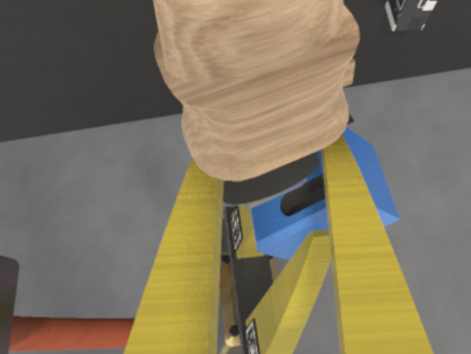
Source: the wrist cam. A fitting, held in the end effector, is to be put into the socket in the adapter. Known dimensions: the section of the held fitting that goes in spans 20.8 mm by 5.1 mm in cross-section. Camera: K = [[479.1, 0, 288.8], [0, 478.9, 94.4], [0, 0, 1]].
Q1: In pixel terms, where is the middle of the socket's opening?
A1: x=309, y=193
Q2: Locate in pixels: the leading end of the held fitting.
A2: x=273, y=190
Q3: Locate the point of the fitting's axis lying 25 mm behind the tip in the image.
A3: x=268, y=144
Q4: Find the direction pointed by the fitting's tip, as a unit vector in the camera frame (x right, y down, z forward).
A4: [0.02, 0.61, 0.79]
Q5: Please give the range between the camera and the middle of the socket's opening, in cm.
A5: 15.4 cm
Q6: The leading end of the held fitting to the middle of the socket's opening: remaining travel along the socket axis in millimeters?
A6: 16.0 mm
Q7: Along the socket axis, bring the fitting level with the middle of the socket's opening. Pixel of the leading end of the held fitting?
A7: x=304, y=203
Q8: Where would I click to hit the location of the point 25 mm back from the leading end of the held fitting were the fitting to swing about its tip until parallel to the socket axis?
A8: x=212, y=164
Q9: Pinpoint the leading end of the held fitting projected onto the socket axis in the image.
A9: x=278, y=179
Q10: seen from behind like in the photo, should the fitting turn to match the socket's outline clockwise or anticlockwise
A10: clockwise
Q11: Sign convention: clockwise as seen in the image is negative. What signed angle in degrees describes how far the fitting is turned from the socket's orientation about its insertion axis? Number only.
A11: 14
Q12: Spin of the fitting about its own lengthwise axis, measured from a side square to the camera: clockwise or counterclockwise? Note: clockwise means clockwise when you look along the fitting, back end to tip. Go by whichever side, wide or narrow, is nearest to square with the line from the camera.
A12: Counterclockwise
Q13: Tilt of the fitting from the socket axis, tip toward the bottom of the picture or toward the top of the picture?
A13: Down
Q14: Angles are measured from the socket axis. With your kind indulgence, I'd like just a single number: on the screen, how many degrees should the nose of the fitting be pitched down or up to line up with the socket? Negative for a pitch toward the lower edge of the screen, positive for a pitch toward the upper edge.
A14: +23°
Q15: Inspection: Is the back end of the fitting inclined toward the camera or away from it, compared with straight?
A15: The back end is inclined 28° toward the camera.
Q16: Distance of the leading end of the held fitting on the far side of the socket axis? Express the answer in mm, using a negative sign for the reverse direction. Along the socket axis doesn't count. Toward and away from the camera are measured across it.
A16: 0.2
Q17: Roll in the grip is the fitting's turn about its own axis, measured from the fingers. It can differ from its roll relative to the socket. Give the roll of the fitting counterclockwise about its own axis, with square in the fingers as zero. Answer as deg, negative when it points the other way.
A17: 23
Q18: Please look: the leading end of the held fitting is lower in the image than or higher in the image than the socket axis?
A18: Lower
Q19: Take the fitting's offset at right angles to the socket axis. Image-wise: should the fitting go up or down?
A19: Up
